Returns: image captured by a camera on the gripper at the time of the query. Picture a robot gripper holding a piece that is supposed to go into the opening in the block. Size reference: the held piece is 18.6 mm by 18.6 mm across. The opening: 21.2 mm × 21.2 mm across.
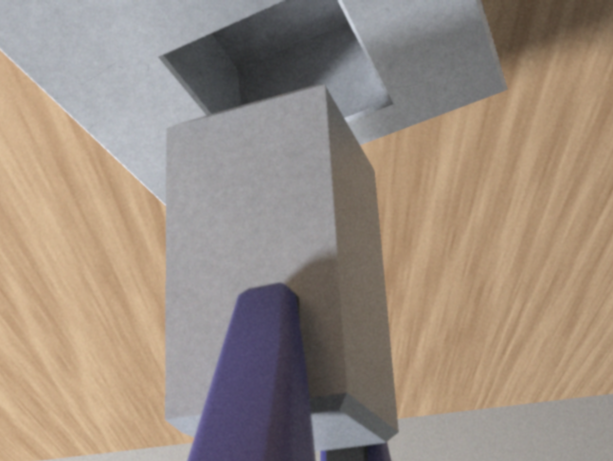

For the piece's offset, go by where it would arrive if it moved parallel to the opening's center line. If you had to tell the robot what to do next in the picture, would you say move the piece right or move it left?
I'd say move it right.

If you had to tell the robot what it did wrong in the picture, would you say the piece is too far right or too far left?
I'd say it's too far left.

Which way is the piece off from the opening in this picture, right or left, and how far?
Left, 1.7 mm

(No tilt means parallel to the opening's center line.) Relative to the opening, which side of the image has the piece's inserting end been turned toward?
Right

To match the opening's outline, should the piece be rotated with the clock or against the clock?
against

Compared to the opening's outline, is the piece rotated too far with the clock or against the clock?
with

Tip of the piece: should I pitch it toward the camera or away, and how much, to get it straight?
Away, 7.4°

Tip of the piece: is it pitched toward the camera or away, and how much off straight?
Toward, 7.4°

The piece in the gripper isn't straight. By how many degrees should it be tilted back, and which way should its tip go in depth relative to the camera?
7.4°, tip away from the camera

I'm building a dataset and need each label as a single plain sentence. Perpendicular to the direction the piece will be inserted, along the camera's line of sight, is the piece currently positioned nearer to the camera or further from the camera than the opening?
It is positioned nearer to the camera.

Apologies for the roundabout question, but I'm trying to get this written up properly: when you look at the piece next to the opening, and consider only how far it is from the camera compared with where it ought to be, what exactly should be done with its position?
Move it farther from the camera
